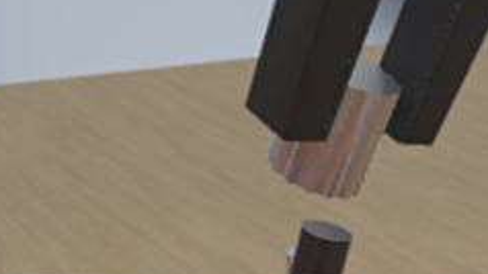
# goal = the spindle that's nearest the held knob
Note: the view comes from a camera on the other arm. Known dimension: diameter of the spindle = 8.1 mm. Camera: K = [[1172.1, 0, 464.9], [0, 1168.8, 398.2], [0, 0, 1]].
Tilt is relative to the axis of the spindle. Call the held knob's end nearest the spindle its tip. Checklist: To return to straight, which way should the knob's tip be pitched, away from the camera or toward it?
The tip should be pitched 6° toward the camera.

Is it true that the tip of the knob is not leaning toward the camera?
Yes

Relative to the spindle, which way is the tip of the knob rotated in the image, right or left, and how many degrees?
Left, 6 degrees

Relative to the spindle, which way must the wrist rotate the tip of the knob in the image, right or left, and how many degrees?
Right, 6 degrees

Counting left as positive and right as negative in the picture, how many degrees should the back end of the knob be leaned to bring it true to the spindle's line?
6°

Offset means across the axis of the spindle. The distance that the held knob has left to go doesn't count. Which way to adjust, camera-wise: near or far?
Far.

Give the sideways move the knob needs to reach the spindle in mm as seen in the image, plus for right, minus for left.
+4.1 mm
